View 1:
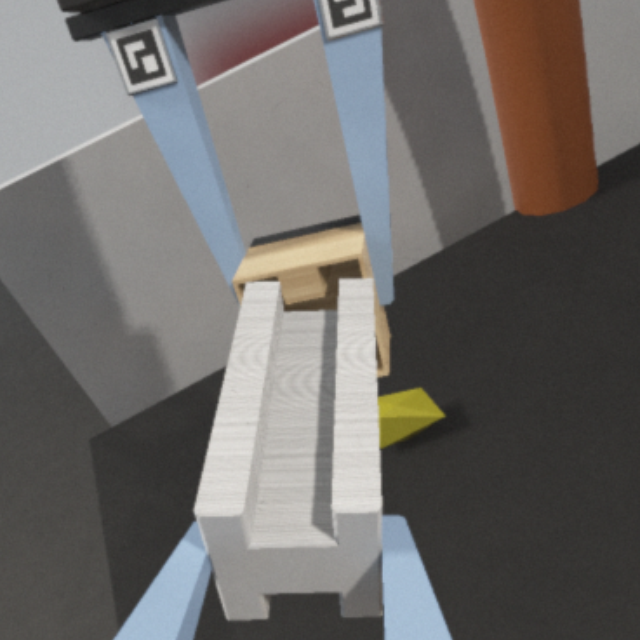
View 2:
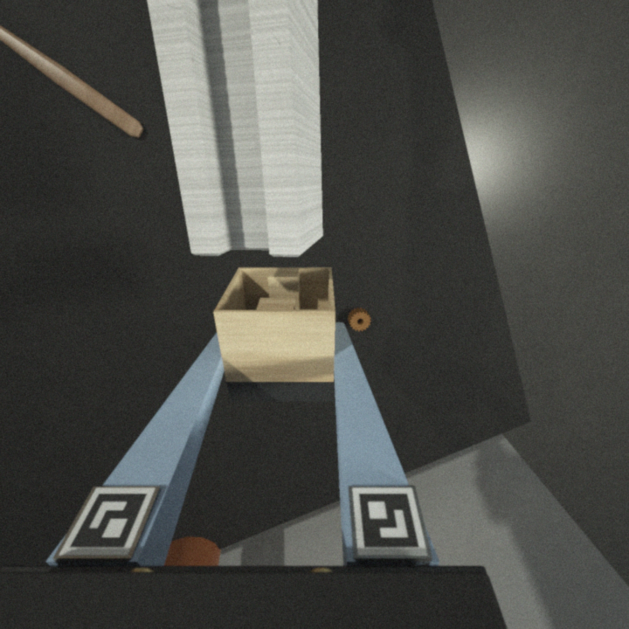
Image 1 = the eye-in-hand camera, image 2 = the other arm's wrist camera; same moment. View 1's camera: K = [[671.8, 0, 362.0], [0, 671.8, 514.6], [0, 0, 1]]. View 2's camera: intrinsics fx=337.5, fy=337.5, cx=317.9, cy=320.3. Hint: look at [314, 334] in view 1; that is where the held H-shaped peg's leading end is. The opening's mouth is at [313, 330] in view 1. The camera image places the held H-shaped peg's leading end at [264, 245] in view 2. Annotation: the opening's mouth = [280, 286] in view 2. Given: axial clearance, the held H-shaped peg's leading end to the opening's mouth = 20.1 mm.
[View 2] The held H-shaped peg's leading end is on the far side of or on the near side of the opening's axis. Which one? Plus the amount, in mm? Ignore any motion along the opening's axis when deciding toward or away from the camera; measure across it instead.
6.0 mm to the near side

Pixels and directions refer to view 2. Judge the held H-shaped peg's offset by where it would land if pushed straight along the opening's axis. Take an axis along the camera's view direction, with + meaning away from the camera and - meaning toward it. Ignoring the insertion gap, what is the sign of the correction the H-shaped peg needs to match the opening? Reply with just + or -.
+

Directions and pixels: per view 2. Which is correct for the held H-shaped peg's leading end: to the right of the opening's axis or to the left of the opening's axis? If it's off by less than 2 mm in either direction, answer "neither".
Left

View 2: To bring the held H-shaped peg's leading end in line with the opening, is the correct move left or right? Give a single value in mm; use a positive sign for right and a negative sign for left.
5.2

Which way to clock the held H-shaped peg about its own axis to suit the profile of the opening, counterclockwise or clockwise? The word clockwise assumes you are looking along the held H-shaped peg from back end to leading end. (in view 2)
Counterclockwise

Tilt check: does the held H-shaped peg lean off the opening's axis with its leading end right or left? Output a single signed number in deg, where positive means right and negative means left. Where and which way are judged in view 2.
0

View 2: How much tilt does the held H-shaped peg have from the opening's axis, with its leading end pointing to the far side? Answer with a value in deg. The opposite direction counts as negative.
-7

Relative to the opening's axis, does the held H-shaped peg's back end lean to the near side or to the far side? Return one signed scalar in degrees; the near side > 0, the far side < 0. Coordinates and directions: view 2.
-7
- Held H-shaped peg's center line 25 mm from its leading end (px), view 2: [257, 174]
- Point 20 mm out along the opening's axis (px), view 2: [277, 240]
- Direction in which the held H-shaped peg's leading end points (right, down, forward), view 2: [0.03, 0.92, 0.39]
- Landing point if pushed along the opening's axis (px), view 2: [268, 293]
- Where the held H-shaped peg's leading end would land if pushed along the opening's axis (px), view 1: [320, 309]

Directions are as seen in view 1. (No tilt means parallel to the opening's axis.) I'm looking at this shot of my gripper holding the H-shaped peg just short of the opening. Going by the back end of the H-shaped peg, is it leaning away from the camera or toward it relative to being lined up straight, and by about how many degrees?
Away from the camera, 6°
